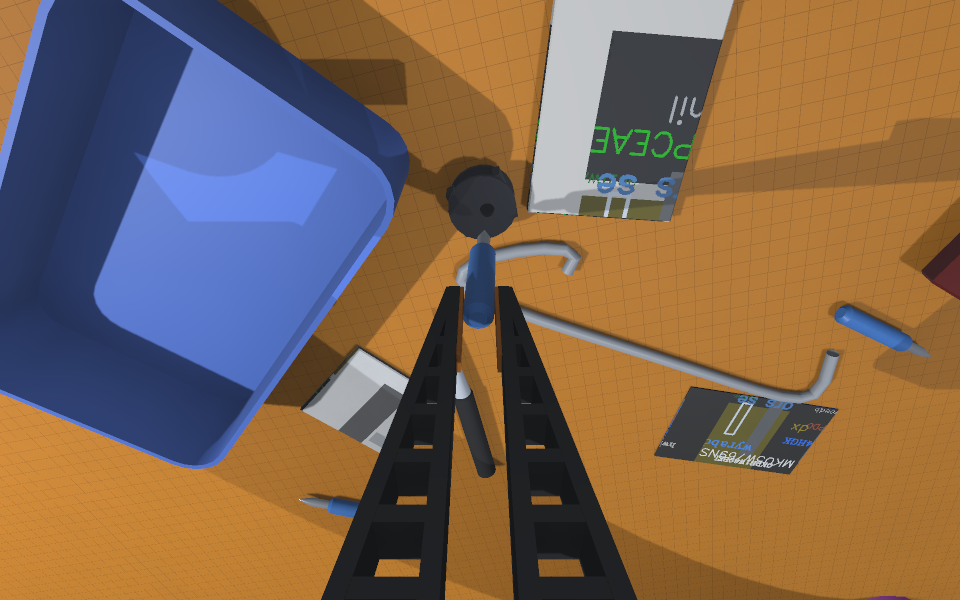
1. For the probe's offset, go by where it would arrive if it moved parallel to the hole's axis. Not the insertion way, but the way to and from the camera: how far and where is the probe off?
4 mm too far from the camera

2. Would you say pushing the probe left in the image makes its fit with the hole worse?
Yes

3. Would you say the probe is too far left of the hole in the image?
Yes

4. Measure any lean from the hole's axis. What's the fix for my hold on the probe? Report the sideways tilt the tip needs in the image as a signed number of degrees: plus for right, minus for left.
-2°

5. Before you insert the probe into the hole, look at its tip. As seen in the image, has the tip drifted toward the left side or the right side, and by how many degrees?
The right side, 2 degrees

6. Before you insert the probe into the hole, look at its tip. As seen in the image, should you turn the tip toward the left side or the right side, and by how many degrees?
The left side, 2 degrees
